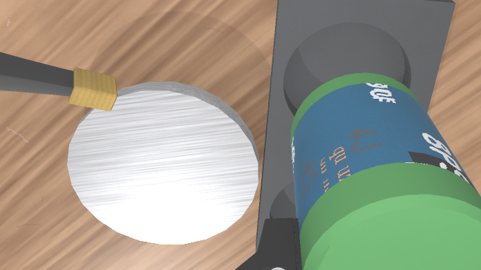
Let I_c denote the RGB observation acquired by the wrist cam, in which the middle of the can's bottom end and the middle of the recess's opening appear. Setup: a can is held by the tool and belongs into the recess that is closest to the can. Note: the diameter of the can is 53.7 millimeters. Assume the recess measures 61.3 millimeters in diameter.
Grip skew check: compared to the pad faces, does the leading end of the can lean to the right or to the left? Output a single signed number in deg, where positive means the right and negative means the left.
0

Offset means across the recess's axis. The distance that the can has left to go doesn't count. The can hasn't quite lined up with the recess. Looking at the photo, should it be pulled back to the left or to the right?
It should be pulled back to the right.

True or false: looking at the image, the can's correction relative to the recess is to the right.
True

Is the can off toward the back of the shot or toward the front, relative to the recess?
Toward the back

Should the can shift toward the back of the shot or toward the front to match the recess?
Toward the front

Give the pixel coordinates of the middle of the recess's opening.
(347, 83)

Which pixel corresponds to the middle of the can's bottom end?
(357, 131)

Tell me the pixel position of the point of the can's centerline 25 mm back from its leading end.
(370, 170)

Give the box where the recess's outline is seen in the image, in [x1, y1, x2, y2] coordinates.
[283, 22, 410, 138]

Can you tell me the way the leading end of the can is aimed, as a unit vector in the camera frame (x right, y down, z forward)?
[-0.04, -0.41, 0.91]

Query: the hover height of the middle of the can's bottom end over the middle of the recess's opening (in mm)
38.5 mm

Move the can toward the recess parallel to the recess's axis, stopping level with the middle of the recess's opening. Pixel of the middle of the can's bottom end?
(343, 88)

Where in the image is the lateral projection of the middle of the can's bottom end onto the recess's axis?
(362, 125)
